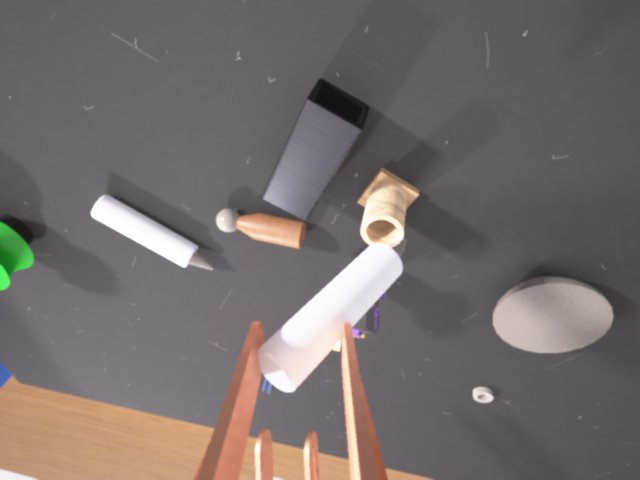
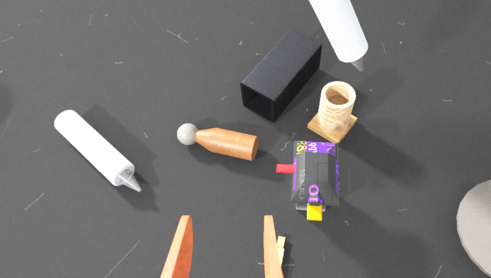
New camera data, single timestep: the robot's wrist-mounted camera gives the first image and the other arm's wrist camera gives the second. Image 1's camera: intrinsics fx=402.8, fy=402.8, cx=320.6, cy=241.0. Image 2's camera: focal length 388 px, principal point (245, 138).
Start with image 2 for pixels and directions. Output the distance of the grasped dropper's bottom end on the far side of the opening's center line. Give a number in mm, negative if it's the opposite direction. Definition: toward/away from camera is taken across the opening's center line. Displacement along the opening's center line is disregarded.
11.0

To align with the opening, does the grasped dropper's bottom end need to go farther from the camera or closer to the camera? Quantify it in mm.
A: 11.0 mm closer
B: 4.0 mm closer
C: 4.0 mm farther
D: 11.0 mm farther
A

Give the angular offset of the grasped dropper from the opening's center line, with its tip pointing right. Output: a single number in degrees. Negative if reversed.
26

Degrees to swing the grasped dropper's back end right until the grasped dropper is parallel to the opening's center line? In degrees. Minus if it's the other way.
26
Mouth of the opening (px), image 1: (381, 232)
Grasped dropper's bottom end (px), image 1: (405, 240)
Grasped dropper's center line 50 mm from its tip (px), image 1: (344, 301)
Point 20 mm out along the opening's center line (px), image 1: (377, 257)
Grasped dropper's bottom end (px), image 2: (361, 70)
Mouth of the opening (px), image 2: (338, 94)
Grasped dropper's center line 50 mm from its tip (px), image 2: (335, 12)
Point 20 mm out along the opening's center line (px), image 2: (342, 75)
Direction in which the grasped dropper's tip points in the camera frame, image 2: [0.50, 0.52, 0.70]
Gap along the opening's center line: 15.6 mm
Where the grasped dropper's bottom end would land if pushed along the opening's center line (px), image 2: (357, 85)
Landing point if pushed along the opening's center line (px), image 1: (406, 221)

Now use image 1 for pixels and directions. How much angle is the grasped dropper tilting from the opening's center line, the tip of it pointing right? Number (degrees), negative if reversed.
26

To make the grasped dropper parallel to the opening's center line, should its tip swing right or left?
Left

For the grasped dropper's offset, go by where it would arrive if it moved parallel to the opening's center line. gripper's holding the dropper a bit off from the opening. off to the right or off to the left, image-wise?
to the right

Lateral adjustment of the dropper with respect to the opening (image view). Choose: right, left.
Left
